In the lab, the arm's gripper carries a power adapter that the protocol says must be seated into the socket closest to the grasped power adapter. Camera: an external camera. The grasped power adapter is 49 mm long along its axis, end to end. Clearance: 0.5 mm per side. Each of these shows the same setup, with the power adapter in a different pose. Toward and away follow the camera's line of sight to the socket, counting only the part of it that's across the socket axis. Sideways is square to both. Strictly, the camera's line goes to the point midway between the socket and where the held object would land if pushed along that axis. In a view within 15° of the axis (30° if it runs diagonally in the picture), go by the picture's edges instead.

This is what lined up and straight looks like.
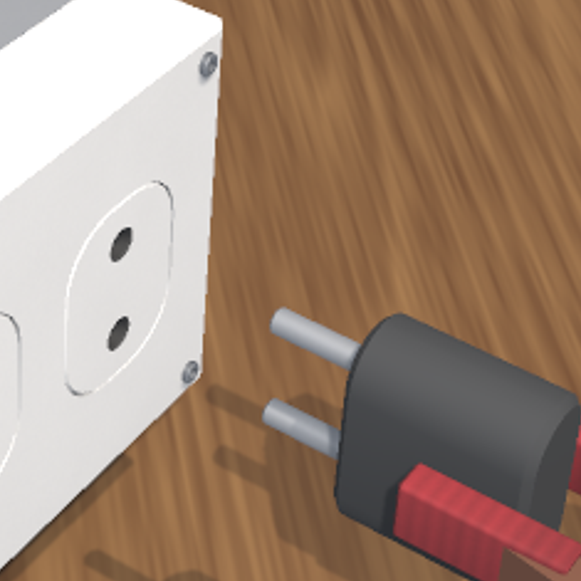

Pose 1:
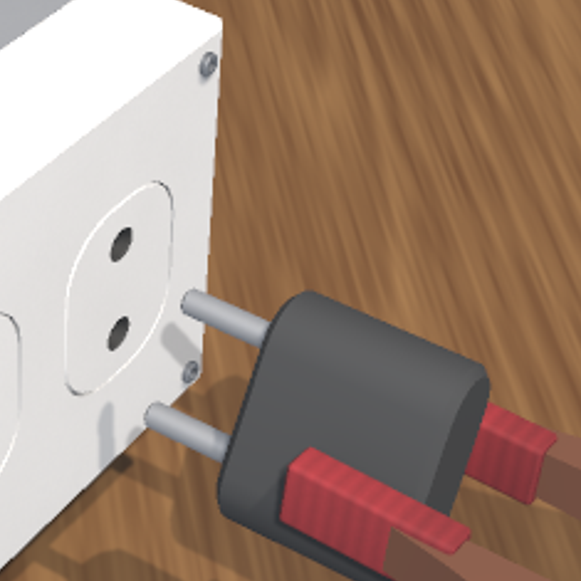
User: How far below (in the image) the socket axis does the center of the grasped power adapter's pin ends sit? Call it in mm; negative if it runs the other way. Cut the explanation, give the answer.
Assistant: 6.0
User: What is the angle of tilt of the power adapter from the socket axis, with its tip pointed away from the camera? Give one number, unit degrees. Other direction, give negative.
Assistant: -1.3
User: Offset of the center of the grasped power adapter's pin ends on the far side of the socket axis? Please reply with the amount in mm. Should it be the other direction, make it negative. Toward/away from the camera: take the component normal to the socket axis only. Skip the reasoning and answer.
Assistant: -8.0
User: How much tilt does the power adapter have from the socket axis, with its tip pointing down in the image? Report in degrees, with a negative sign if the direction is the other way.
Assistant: 1.7
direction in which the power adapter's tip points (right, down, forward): [-0.85, -0.32, 0.43]

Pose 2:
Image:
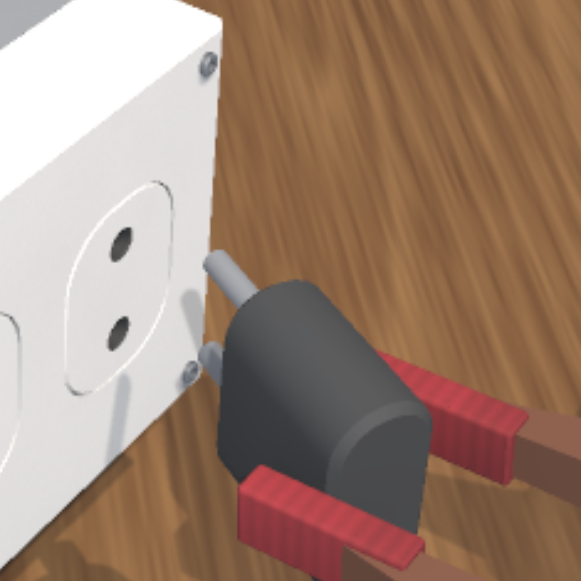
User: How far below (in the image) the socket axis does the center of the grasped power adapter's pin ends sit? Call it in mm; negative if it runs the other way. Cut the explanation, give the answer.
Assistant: -4.1
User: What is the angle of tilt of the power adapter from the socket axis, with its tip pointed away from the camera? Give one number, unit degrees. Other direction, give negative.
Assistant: 18.9
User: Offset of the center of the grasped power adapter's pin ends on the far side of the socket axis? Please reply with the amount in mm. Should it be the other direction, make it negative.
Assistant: -4.2
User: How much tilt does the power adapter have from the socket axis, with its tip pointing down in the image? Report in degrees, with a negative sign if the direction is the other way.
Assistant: -18.3
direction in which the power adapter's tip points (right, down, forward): [-0.50, -0.49, 0.72]

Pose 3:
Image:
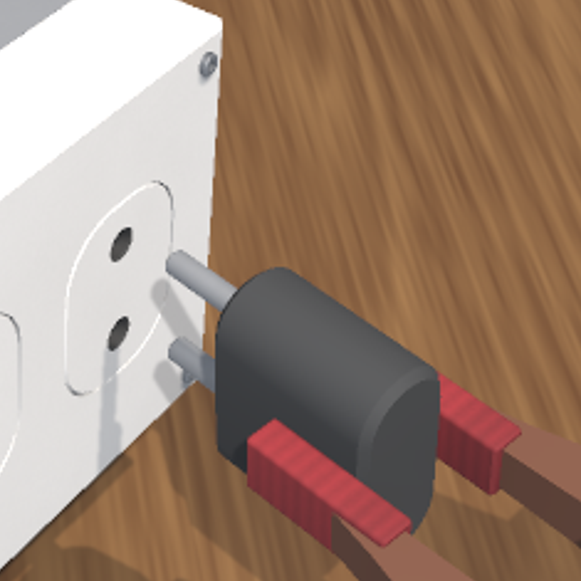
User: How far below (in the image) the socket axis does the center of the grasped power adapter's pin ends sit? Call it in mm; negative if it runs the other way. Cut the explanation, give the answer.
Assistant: -1.8
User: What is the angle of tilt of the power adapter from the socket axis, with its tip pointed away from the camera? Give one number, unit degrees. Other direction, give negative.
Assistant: 8.0
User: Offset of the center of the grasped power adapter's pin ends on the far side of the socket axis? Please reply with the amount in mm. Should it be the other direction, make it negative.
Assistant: -5.5
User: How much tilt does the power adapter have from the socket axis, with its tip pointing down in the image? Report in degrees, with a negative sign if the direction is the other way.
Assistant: -8.4
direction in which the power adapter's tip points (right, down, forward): [-0.70, -0.42, 0.58]

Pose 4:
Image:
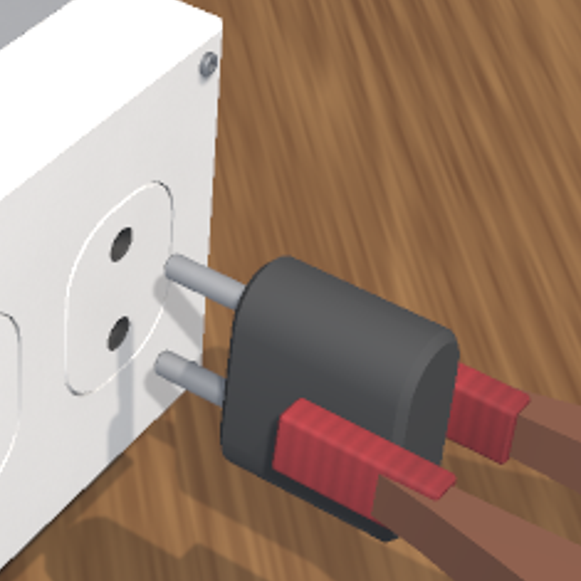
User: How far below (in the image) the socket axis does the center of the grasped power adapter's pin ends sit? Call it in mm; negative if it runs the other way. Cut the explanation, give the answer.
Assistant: 0.2
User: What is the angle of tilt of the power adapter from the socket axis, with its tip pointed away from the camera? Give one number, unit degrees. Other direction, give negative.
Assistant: 1.7
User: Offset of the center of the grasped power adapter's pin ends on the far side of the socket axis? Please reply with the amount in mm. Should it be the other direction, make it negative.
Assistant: -0.3
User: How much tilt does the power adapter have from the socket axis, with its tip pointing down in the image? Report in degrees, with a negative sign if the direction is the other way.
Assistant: 0.2
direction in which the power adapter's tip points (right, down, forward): [-0.82, -0.32, 0.48]

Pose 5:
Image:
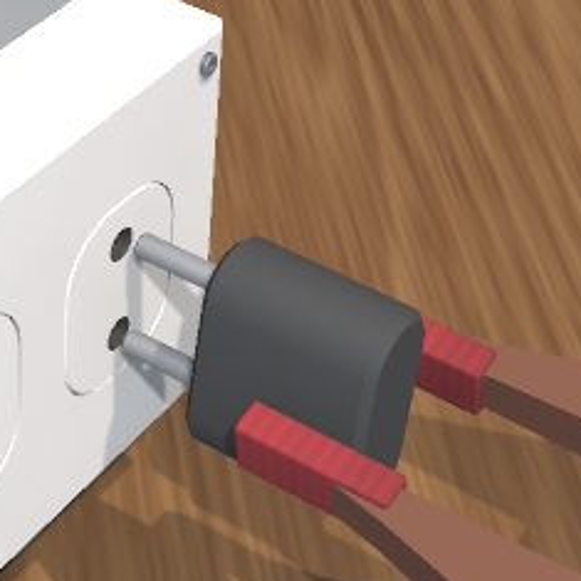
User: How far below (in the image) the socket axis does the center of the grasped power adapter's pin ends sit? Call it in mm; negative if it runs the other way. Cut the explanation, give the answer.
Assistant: -0.6
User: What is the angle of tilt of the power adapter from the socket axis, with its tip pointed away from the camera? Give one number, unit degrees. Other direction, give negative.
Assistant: 0.0
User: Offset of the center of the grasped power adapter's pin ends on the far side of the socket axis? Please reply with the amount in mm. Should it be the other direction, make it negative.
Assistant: 2.4
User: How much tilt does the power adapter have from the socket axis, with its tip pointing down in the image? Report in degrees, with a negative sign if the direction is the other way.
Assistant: 0.0
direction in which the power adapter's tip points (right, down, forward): [-0.83, -0.34, 0.45]

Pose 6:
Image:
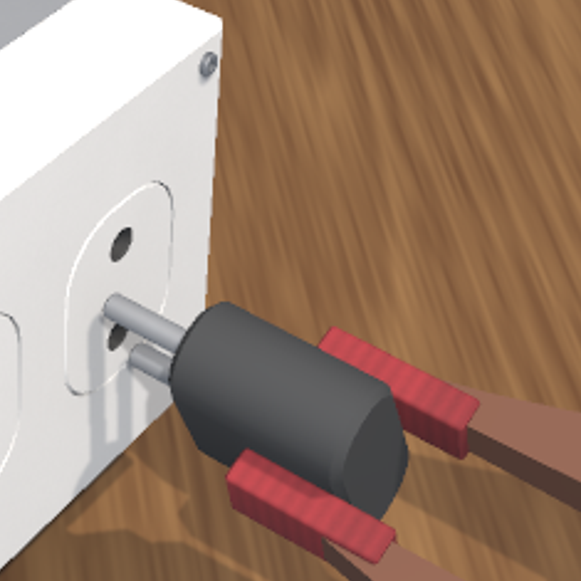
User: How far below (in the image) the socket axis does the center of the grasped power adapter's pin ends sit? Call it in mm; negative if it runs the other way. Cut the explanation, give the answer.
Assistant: 5.5
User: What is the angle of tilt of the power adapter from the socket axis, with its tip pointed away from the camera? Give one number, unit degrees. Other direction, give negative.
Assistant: -1.4
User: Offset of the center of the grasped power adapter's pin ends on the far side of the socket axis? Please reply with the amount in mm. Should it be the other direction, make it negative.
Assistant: 2.1
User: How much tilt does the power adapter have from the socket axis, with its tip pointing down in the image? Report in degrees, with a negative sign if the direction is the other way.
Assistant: -1.3
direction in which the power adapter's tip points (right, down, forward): [-0.82, -0.37, 0.43]

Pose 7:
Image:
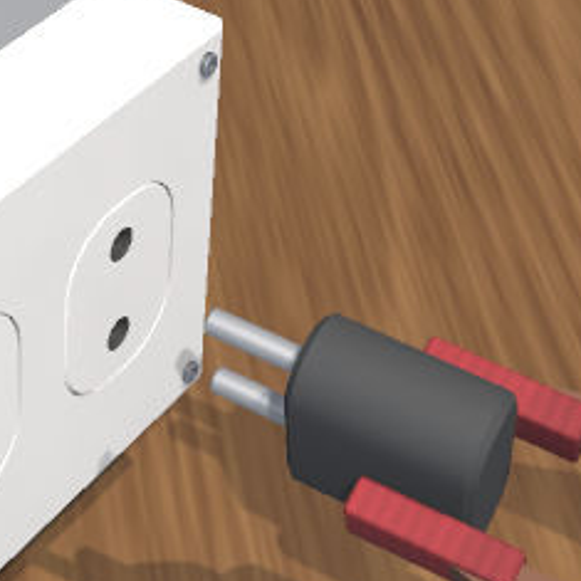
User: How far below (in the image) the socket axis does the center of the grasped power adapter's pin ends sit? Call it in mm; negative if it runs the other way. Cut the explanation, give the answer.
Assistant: 2.0
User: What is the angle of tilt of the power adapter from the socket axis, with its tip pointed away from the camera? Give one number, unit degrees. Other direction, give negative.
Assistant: -7.4
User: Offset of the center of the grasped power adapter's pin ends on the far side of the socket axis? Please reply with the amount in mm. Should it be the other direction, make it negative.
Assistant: -1.7
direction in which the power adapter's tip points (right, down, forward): [-0.88, -0.35, 0.33]
